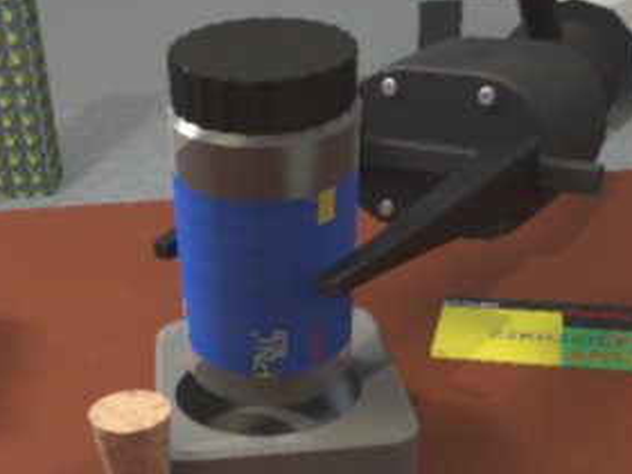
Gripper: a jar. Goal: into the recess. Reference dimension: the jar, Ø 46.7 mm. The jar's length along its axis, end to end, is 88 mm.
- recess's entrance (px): (267, 387)
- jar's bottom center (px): (269, 361)
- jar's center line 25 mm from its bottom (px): (267, 285)
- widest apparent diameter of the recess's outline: 187 px
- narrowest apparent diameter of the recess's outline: 91 px
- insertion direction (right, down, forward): [0.07, 0.83, 0.55]
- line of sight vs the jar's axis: 55.0°
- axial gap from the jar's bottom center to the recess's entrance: 8 mm
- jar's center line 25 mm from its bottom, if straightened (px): (265, 280)
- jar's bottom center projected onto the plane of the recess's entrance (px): (270, 385)

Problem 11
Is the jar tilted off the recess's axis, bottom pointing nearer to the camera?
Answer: no

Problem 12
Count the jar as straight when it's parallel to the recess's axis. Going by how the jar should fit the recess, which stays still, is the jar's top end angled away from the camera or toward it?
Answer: The top end is angled 7.4 degrees toward the camera.

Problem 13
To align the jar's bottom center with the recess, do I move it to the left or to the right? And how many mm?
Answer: 1 mm left

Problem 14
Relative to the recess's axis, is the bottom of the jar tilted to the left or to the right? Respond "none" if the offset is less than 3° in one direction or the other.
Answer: none

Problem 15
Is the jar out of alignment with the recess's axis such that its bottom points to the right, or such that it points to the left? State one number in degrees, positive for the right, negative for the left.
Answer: -1.1
